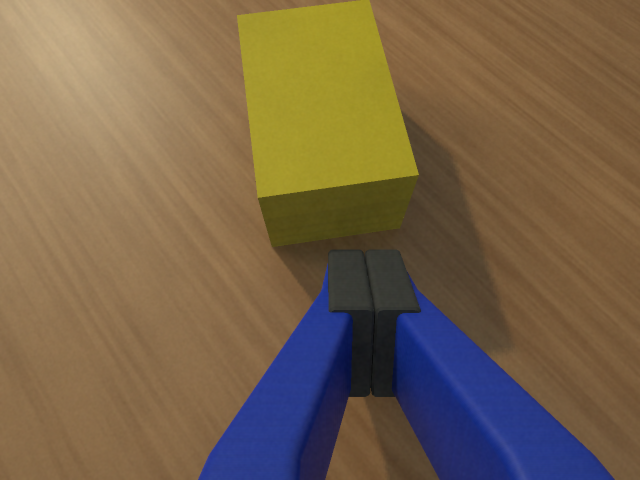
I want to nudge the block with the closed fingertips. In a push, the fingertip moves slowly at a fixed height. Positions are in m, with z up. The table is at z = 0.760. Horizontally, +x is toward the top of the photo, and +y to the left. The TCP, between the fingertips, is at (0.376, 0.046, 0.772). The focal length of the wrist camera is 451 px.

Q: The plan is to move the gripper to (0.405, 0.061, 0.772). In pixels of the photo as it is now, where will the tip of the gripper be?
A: (309, 196)

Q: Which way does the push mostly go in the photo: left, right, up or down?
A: up

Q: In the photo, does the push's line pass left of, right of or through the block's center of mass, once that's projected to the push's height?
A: Left of it

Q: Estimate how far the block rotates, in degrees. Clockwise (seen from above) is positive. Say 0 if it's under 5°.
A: 11
